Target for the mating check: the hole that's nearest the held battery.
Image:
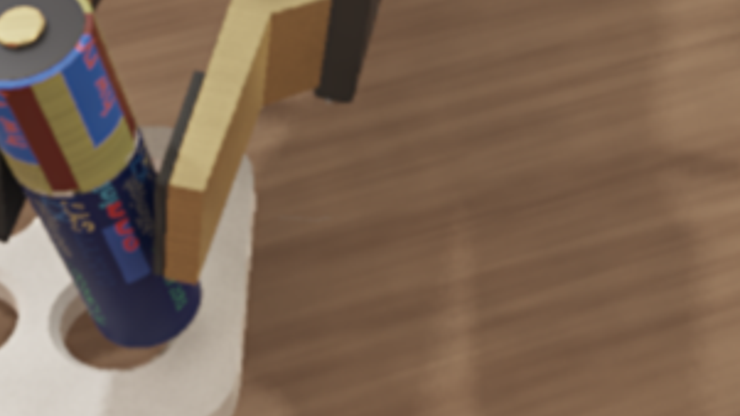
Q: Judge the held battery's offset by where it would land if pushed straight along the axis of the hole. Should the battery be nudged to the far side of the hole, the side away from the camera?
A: Yes
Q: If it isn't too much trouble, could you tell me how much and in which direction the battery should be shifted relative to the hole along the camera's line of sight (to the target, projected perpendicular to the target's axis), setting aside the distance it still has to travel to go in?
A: 1.7 mm away from the camera
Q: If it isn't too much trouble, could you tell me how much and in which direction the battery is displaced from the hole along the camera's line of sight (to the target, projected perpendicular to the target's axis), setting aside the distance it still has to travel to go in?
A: 1.7 mm toward the camera
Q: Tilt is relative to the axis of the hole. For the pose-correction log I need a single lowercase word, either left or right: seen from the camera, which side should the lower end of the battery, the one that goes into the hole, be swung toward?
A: left
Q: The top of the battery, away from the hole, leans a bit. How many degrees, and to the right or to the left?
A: 10.3° to the left
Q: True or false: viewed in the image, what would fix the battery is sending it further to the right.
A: False
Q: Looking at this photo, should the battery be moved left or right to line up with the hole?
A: It should be moved left.
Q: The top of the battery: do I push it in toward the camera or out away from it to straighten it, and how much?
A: Out away from the camera, 1.6 degrees
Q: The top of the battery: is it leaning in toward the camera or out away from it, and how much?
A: In toward the camera, 1.6 degrees
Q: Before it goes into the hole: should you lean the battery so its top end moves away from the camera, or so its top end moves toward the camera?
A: away
